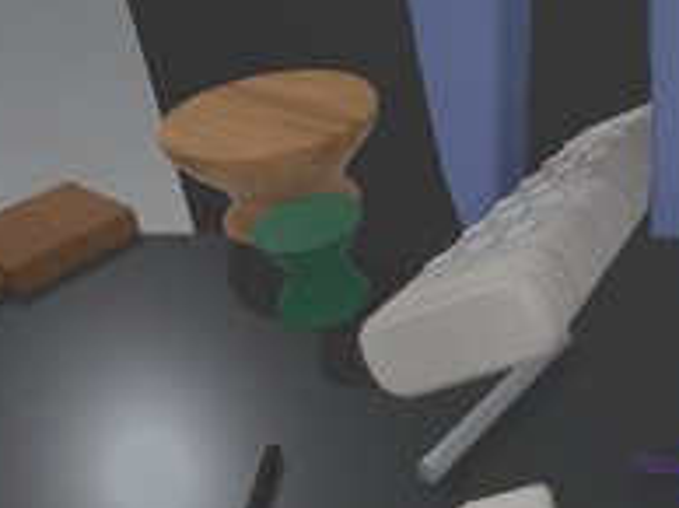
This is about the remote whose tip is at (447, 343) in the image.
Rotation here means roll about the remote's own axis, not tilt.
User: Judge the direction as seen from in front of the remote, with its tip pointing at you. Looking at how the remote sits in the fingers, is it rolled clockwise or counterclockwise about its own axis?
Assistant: counterclockwise

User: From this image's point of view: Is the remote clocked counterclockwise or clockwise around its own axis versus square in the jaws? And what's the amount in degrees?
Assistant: 20° counterclockwise

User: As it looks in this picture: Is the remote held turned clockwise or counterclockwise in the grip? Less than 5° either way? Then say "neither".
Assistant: counterclockwise

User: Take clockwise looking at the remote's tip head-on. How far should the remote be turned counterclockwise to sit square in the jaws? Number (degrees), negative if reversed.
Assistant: -20
